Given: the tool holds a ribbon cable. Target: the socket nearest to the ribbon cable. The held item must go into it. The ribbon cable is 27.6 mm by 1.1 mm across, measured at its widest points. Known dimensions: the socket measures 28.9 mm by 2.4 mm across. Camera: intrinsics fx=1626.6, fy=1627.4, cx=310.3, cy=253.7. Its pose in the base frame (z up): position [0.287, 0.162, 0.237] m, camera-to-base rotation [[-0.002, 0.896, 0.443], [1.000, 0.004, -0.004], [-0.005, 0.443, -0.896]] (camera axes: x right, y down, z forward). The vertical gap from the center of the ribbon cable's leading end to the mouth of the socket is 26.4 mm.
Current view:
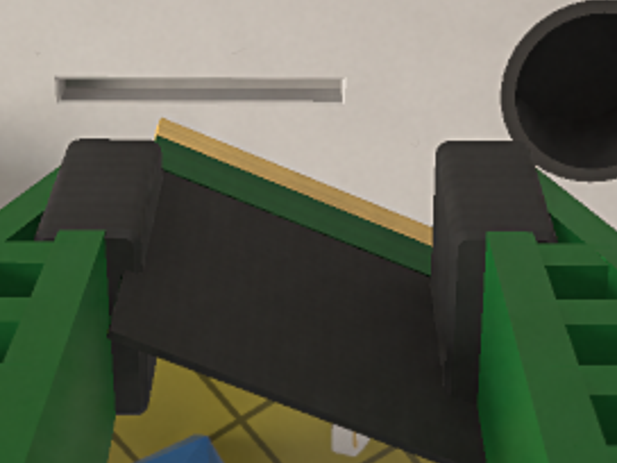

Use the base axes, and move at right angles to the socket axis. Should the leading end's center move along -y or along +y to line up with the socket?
-y
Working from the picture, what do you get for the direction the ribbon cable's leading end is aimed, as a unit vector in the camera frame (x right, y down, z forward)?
[0.01, -0.44, 0.90]
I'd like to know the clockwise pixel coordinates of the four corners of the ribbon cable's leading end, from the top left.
[162, 117], [450, 234], [445, 244], [157, 128]
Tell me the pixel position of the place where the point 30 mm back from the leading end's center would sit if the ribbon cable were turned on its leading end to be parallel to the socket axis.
[303, 354]
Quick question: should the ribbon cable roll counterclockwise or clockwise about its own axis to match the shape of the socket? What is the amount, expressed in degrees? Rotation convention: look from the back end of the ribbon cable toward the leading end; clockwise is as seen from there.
counterclockwise, 24 degrees
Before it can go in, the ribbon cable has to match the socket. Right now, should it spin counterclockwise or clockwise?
counterclockwise
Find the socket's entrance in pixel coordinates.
[200, 90]
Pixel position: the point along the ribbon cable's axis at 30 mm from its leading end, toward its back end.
[303, 354]
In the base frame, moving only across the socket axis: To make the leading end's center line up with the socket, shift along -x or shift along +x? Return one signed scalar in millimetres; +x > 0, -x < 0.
1.5
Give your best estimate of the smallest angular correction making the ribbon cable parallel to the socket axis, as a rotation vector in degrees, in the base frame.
[0, 0, 0]
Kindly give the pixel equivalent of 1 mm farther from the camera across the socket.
9.2
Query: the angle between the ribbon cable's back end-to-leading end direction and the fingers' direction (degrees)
0 degrees
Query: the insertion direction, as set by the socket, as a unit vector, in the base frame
[0.00, 0.00, -1.00]
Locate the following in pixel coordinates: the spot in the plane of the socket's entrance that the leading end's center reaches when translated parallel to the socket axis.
[308, 77]
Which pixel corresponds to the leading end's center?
[306, 182]
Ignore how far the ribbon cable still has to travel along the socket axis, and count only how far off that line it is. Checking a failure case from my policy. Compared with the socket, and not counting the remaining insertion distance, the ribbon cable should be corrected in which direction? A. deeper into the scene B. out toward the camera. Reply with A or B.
A
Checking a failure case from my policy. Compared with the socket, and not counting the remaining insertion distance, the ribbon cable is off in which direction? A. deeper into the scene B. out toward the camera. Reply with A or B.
B
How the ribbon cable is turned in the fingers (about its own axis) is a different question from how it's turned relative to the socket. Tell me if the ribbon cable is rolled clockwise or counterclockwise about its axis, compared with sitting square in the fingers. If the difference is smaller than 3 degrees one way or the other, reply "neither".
clockwise
